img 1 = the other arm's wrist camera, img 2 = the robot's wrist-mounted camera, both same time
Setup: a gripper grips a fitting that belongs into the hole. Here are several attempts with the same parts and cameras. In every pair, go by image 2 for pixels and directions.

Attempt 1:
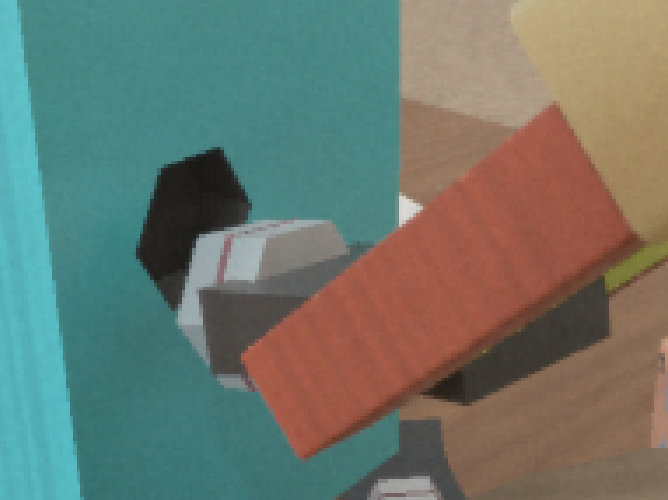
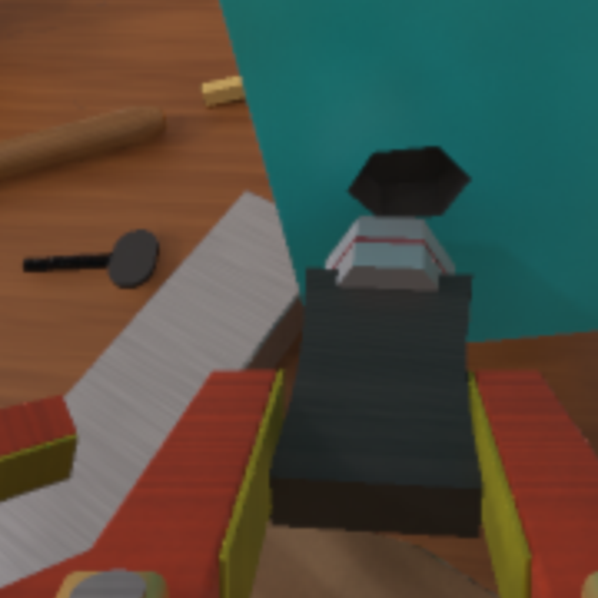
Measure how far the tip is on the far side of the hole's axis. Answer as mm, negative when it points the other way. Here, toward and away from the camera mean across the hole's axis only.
+5
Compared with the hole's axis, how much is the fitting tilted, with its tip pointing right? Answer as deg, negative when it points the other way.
+5.4
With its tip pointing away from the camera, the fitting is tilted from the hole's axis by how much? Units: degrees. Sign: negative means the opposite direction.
+13.1
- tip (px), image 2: (390, 258)
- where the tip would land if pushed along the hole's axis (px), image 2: (386, 209)

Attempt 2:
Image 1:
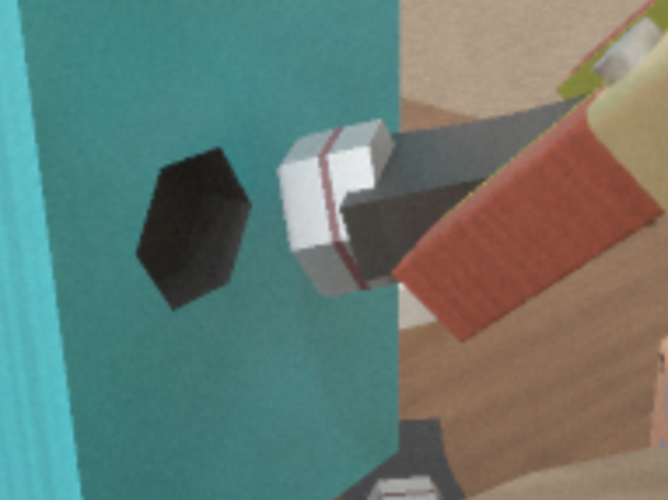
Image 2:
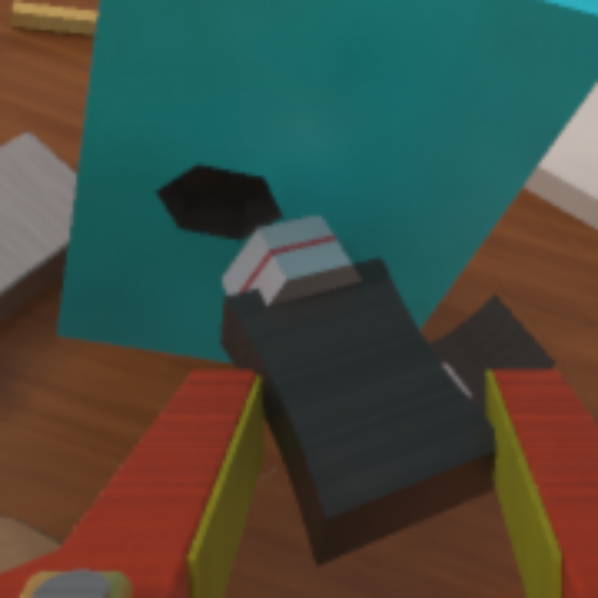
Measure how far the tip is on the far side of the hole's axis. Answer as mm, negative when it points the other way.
+1
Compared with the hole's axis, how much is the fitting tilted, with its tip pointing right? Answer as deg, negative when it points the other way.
-25.6
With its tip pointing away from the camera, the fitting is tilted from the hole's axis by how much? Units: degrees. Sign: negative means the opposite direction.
+13.8
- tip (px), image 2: (282, 262)
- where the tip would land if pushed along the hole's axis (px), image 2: (287, 218)

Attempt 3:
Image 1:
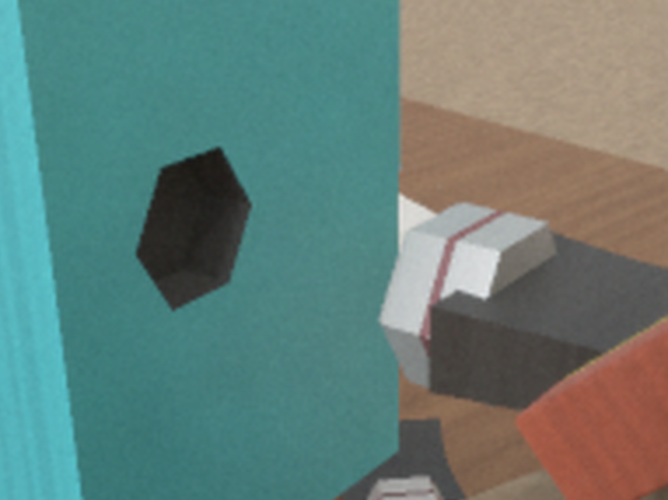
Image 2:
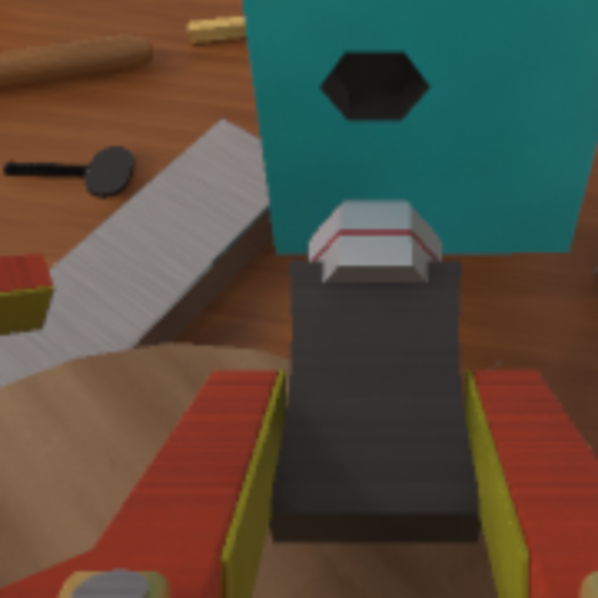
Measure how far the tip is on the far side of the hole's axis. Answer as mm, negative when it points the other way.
0
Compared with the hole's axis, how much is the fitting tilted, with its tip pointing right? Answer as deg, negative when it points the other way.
+0.1
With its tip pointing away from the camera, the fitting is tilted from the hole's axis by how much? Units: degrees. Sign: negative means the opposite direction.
0.0
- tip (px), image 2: (375, 235)
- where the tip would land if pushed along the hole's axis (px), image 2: (375, 87)

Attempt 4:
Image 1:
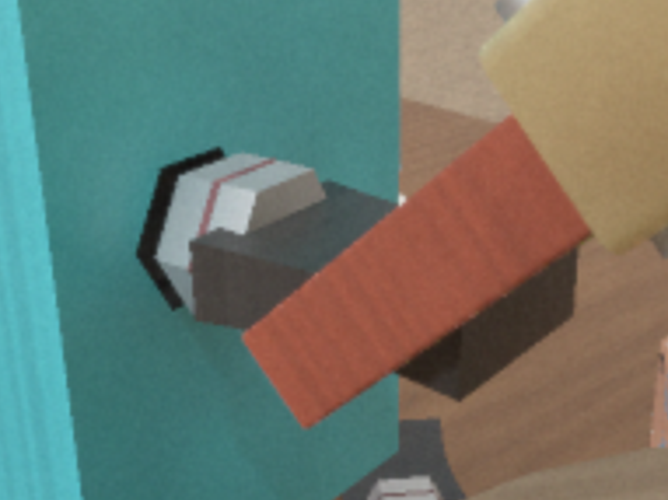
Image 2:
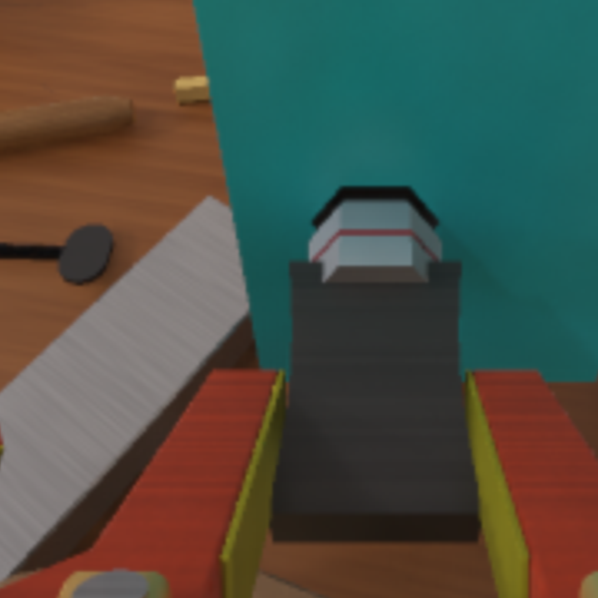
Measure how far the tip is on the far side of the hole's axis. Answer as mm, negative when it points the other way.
0
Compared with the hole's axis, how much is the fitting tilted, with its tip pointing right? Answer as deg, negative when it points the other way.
0.0
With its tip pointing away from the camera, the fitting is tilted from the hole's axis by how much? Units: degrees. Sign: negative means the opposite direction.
0.0
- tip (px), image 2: (375, 235)
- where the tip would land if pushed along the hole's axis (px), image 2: (375, 222)

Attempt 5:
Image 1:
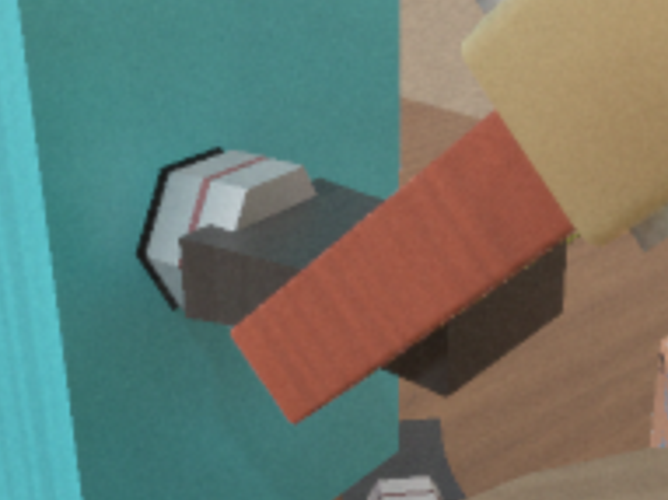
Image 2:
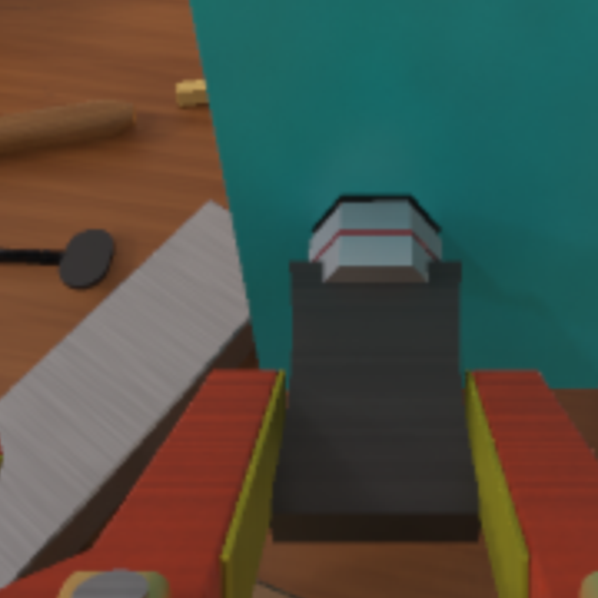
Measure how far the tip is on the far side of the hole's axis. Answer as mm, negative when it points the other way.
0
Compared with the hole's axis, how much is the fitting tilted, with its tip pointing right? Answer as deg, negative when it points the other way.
+0.1
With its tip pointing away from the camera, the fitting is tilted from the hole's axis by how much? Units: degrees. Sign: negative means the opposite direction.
0.0
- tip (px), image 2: (375, 235)
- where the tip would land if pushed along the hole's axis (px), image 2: (375, 229)
